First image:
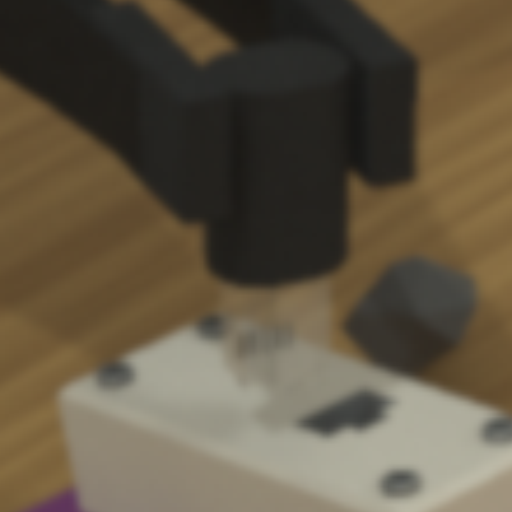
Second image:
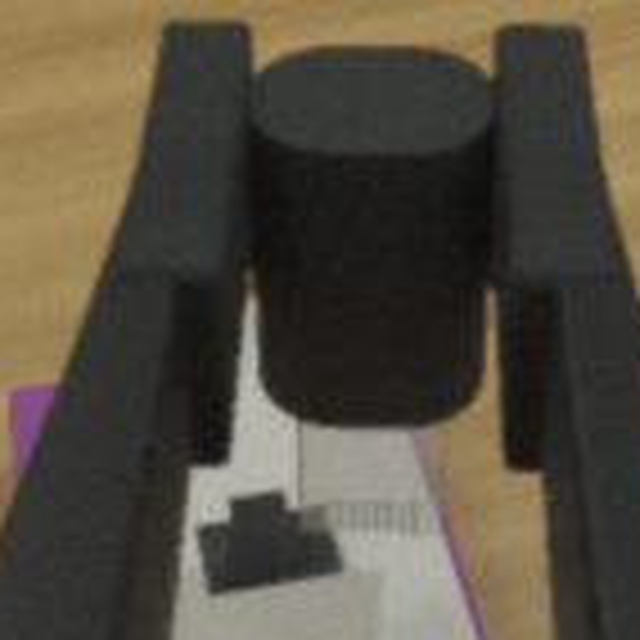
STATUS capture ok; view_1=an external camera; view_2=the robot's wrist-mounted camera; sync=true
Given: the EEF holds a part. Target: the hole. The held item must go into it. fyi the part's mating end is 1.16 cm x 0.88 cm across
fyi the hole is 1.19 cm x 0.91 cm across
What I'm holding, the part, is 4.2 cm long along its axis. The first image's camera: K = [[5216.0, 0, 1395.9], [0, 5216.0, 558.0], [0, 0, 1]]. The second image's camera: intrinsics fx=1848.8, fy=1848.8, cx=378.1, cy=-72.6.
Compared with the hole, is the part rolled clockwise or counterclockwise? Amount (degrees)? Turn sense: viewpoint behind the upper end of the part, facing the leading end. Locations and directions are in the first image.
Clockwise, 16 degrees
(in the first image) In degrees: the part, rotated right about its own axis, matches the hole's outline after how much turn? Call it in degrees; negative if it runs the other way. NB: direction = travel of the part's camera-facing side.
16
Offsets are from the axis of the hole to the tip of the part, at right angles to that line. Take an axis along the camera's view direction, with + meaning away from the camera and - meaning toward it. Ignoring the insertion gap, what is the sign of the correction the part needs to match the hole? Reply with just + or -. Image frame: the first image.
+
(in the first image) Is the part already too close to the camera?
Yes
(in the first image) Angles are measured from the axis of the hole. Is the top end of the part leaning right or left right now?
Right
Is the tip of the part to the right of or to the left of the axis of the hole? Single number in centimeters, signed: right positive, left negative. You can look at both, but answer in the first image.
-0.75
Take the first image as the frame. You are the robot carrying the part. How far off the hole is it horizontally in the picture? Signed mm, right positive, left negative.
-7.5 mm
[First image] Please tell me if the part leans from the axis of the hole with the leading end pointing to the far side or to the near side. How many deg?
Far side, 5 degrees
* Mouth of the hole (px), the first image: (346, 412)
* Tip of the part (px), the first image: (276, 367)
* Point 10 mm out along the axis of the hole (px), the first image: (333, 342)
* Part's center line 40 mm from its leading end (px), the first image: (276, 82)
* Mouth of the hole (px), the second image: (269, 549)
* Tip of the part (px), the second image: (371, 502)
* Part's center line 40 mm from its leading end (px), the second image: (372, 120)
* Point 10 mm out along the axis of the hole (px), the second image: (278, 481)
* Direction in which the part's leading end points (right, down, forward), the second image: [0.00, 0.85, 0.53]
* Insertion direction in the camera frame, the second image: [-0.11, 0.77, 0.63]
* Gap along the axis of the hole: 0.89 cm
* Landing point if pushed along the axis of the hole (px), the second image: (359, 561)
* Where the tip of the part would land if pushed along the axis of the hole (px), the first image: (287, 430)
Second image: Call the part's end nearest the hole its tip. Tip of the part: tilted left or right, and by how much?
Right by 7°
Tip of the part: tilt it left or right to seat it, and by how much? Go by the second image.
Left by 7°
